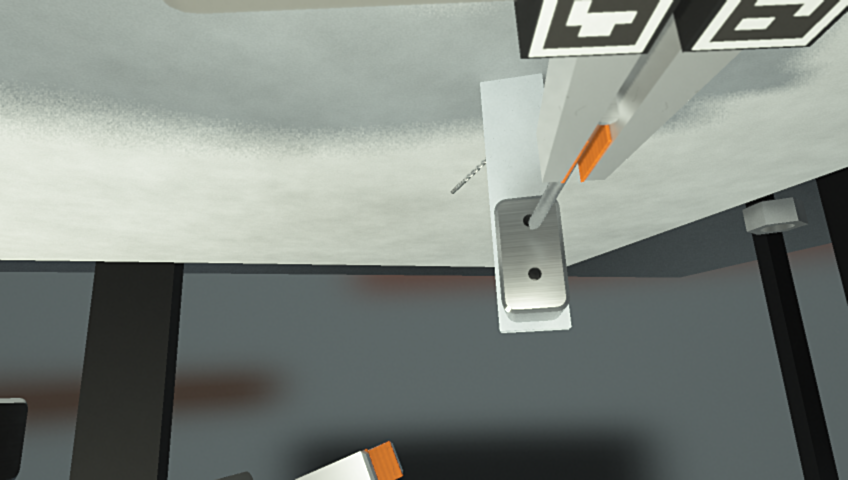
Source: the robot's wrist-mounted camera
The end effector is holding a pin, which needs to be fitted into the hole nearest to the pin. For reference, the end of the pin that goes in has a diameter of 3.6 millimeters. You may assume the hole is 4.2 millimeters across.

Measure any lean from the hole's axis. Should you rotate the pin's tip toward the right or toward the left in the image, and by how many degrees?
Toward the right, 10.2°
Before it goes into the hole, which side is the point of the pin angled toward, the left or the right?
It's angled toward the left.
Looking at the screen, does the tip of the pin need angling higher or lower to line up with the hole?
Higher
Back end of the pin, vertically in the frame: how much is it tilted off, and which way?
4.5°, up
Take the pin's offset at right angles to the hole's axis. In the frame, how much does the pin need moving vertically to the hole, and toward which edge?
4.2 mm, toward the top edge
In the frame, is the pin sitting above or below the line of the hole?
Below
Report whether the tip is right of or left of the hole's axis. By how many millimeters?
0.2 mm right
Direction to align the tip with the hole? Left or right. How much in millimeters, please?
0.2 mm left
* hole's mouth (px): [529, 220]
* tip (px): [531, 228]
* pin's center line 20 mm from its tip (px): [544, 204]
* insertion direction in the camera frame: [0.20, 0.23, 0.95]
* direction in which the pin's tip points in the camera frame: [0.02, 0.31, 0.95]
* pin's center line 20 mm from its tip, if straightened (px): [532, 210]
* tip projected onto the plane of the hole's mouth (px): [530, 232]
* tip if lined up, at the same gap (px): [529, 216]
